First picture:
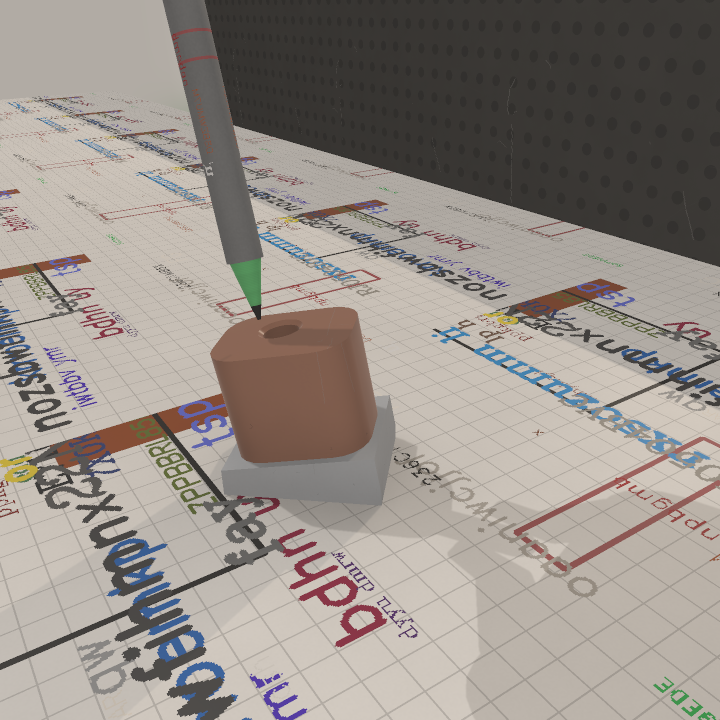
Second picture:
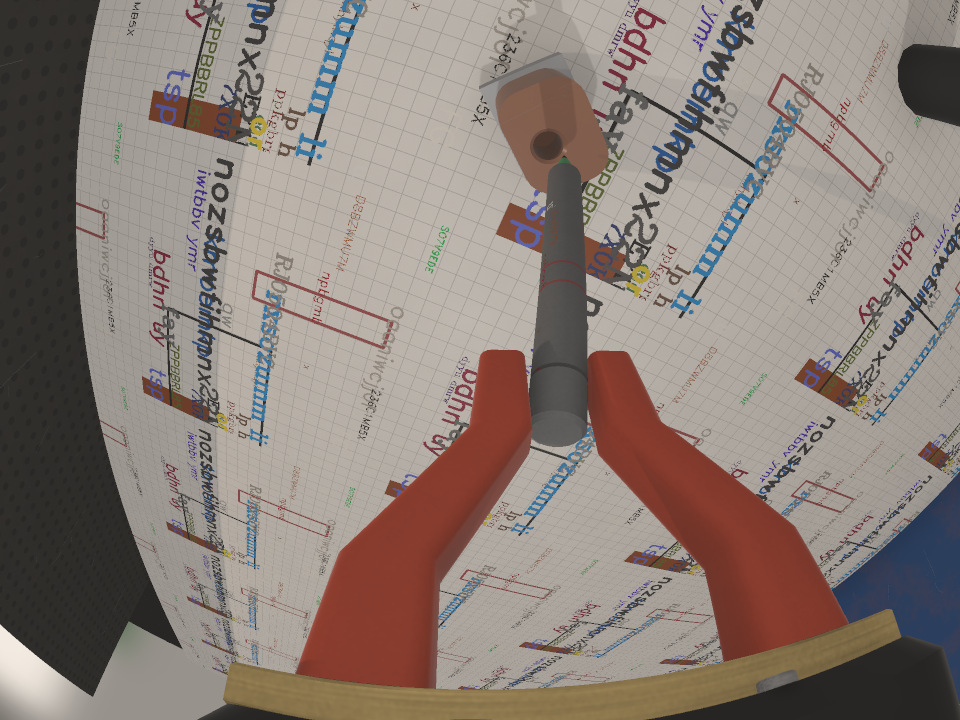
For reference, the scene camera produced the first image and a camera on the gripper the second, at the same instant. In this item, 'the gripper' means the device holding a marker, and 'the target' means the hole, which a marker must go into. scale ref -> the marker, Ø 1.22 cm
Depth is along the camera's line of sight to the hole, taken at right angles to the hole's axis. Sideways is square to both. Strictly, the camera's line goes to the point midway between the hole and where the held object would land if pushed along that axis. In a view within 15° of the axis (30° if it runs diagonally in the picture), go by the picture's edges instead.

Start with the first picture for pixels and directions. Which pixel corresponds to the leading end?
(259, 319)
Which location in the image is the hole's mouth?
(280, 328)
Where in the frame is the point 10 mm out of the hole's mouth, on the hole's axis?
(273, 301)
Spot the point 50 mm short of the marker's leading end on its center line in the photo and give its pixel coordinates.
(222, 166)
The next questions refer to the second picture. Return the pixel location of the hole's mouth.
(548, 146)
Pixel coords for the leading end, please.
(564, 156)
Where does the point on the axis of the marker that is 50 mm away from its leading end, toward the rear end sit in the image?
(564, 218)
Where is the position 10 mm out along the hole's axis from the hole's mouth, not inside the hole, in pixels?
(552, 153)
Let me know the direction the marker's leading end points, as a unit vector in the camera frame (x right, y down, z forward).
[0.15, -0.74, 0.66]
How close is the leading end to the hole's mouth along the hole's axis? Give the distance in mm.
6 mm
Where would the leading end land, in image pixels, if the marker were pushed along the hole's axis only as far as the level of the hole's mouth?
(562, 153)
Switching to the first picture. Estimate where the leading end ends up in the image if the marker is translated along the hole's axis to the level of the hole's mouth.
(263, 335)
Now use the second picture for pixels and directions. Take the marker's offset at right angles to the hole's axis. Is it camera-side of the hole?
No.
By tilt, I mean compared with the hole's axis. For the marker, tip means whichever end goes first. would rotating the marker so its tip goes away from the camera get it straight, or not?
yes
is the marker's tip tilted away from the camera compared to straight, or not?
no
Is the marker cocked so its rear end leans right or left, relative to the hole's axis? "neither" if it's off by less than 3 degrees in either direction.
left
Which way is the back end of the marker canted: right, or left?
It's canted left.
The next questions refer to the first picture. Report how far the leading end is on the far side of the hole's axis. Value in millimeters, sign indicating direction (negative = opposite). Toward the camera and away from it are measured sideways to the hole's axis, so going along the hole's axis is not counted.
-2
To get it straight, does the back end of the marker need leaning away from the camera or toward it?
Toward the camera
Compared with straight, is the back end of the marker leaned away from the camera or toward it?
Away from the camera
